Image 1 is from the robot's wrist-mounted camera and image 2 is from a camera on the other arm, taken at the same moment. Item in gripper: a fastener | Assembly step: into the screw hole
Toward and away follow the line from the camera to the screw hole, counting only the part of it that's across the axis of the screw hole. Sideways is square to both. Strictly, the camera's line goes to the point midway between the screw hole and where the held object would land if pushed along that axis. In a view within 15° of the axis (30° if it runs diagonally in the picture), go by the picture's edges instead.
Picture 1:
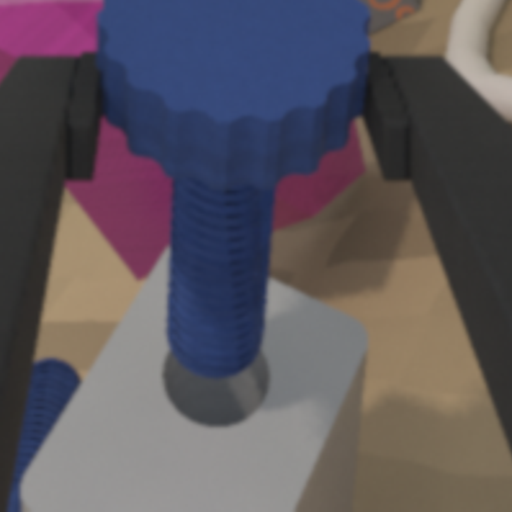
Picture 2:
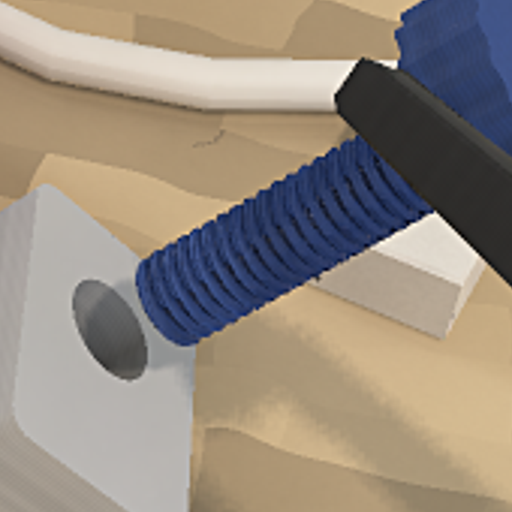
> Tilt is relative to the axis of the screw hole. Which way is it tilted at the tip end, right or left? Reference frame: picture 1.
left
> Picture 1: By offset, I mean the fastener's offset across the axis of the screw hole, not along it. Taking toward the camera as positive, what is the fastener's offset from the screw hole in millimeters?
1 mm
